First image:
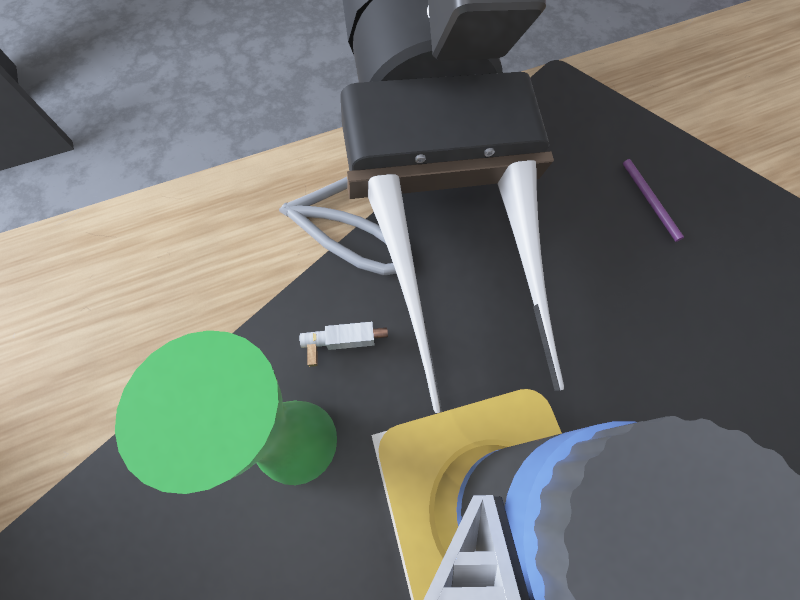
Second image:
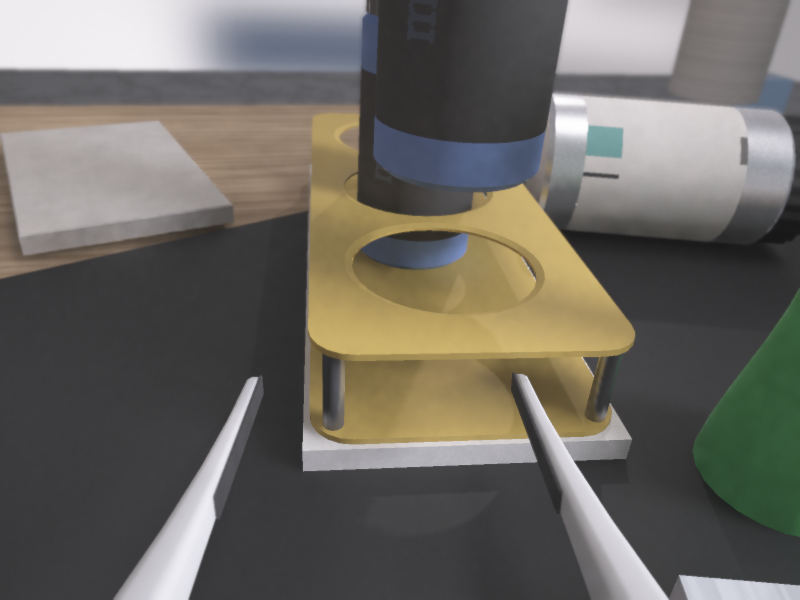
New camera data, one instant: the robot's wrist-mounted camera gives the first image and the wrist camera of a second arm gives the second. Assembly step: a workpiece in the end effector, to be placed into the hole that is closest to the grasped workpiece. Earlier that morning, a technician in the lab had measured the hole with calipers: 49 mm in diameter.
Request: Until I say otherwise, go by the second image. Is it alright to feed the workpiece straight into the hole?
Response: Yes. It's lined up and straight, so guide it straight in.
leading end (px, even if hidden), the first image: (517, 513)
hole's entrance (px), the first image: (498, 512)
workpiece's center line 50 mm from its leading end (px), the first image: (583, 533)
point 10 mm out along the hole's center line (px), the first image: (505, 514)
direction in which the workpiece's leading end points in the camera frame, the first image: [-0.02, 0.40, 0.92]
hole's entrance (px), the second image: (444, 263)
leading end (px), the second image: (454, 165)
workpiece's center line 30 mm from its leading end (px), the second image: (468, 32)
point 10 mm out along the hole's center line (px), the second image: (447, 228)
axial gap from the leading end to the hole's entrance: 27.3 mm
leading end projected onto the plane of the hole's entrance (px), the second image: (444, 265)
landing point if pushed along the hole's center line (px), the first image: (497, 507)
